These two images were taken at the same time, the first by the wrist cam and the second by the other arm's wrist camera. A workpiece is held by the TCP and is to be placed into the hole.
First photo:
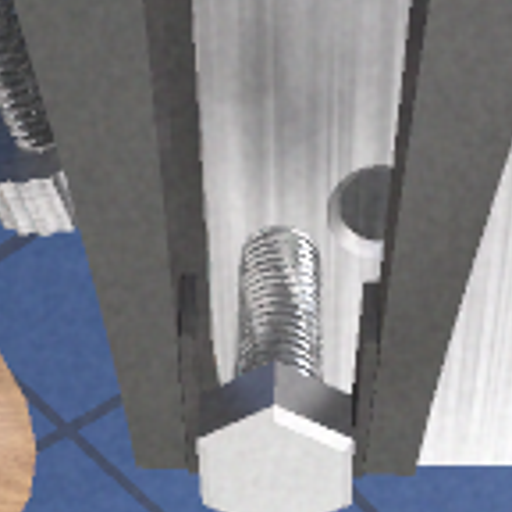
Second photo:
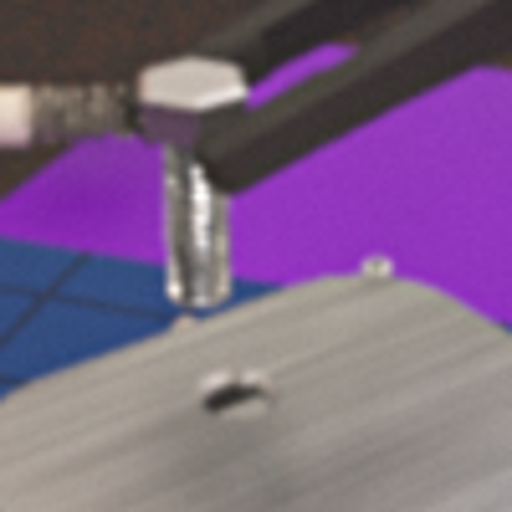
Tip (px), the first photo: (280, 259)
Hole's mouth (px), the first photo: (380, 213)
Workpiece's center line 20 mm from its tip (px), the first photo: (278, 371)
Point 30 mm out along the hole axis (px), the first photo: (388, 373)
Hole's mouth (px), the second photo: (237, 392)
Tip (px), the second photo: (200, 293)
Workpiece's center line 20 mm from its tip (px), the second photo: (196, 180)
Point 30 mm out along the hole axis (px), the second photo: (233, 221)
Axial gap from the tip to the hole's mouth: 11.5 mm
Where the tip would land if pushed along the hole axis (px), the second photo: (202, 355)
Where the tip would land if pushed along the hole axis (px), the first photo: (281, 202)
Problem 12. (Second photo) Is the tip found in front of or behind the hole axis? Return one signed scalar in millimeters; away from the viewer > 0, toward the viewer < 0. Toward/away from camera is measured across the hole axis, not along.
11.0
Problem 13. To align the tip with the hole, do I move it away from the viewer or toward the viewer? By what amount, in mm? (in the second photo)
Toward, 11.0 mm
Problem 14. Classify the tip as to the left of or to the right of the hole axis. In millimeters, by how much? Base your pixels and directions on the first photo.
Left, 12.1 mm
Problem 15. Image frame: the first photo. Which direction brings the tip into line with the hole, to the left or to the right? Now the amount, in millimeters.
Right, 12.1 mm
